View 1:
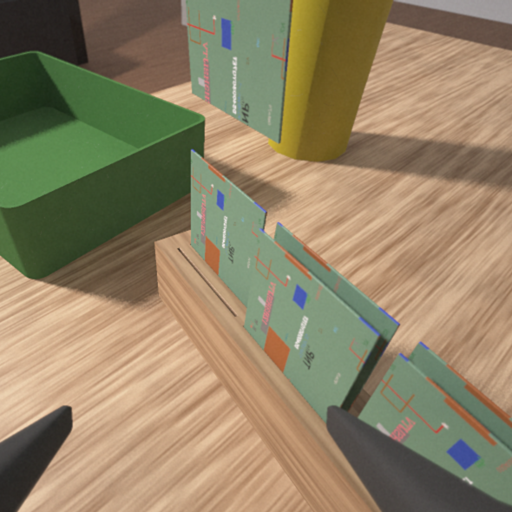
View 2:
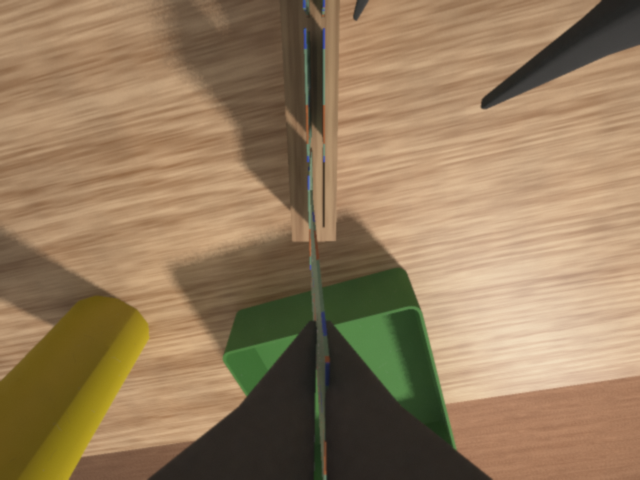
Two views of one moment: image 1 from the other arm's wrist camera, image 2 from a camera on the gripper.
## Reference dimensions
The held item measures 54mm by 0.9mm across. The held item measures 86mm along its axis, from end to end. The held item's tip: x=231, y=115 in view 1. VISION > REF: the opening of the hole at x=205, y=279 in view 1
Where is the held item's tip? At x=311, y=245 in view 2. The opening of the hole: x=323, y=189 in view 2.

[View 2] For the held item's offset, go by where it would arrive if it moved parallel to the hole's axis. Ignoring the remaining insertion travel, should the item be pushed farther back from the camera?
Yes.
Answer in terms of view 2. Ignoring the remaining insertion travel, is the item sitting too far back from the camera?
No.
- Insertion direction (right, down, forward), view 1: [-0.02, 0.67, 0.74]
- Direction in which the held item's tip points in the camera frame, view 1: [0.06, 0.68, 0.73]
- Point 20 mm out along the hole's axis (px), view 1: x=206, y=246
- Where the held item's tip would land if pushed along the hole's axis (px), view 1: x=219, y=279
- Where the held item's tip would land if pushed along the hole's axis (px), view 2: x=314, y=185
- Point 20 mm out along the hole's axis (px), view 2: x=323, y=201
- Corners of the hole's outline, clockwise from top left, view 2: x=322, y=149, x=324, y=149, x=324, y=226, x=322, y=226
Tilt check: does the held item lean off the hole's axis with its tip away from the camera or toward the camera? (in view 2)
Toward
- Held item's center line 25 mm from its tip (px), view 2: x=314, y=279
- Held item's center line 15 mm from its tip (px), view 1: x=231, y=66
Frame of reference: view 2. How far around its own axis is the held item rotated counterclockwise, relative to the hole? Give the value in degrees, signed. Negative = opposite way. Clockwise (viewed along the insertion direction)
0
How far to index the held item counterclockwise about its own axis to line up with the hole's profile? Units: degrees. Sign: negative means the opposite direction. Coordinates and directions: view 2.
0
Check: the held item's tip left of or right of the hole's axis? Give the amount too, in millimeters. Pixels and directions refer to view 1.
6.7 mm right
